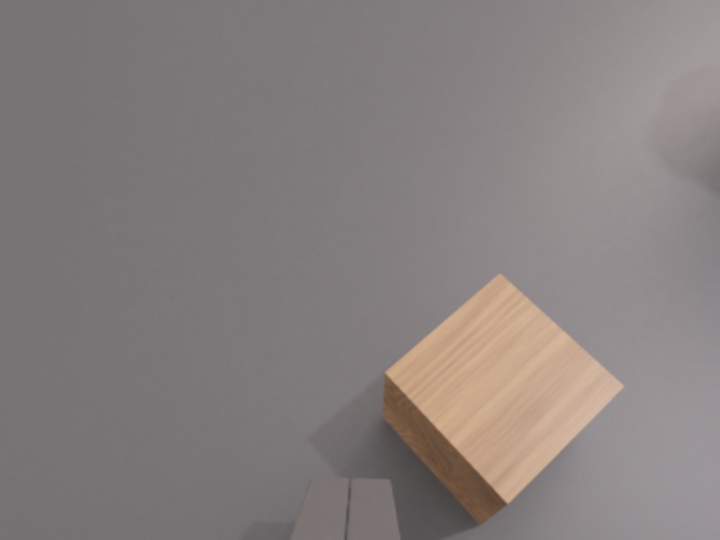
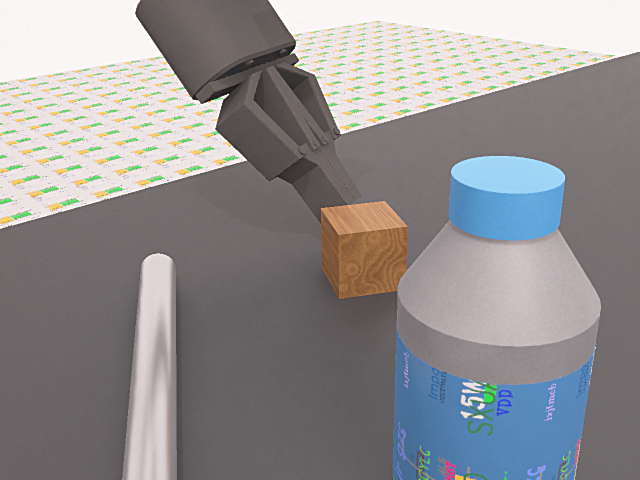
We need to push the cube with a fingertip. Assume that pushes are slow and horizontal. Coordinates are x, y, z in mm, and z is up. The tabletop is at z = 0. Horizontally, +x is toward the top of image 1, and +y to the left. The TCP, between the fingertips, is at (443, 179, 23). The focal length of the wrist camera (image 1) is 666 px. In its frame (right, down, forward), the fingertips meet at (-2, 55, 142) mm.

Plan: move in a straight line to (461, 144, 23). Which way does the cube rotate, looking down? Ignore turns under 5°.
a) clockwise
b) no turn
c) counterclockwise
c
